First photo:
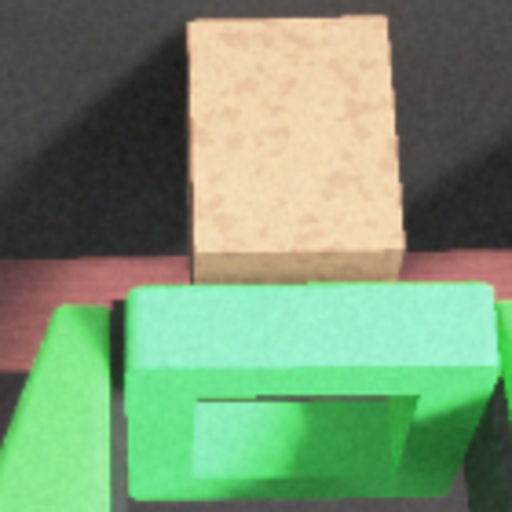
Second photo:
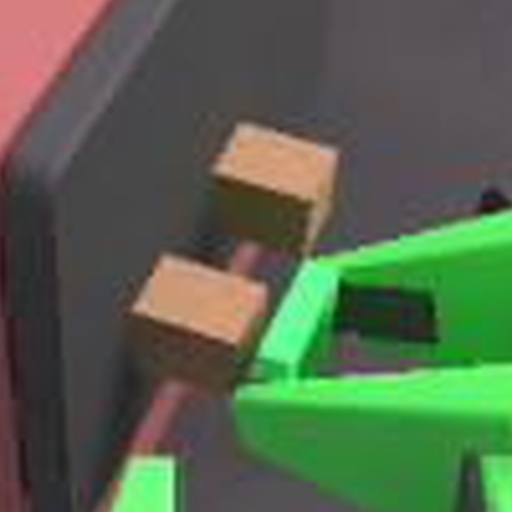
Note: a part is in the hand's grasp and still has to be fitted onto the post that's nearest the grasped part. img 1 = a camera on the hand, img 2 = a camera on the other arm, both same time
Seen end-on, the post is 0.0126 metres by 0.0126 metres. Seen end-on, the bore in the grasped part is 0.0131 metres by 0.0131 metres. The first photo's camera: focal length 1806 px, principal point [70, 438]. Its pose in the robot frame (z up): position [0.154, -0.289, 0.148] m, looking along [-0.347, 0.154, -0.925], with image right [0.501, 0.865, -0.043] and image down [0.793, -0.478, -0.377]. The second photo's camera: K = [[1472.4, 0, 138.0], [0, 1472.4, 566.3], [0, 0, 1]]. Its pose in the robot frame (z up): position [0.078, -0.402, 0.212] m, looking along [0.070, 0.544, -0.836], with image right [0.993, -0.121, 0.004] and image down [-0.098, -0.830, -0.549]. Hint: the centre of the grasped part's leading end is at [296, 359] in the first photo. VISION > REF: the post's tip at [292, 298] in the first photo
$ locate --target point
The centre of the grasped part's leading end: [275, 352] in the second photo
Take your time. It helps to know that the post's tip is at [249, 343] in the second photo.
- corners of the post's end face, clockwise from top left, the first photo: [194, 253], [404, 249], [380, 338], [191, 342]
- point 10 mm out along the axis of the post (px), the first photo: [299, 444]
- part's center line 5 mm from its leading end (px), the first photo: [299, 433]
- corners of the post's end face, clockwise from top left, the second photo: [267, 286], [261, 343], [232, 400], [237, 344]
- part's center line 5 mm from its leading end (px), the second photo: [307, 362]
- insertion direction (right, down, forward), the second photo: [-0.92, -0.33, 0.21]
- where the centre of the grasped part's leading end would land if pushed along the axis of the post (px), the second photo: [249, 344]
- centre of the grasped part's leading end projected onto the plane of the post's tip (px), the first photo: [293, 299]

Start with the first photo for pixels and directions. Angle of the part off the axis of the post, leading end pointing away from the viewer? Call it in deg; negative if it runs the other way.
0
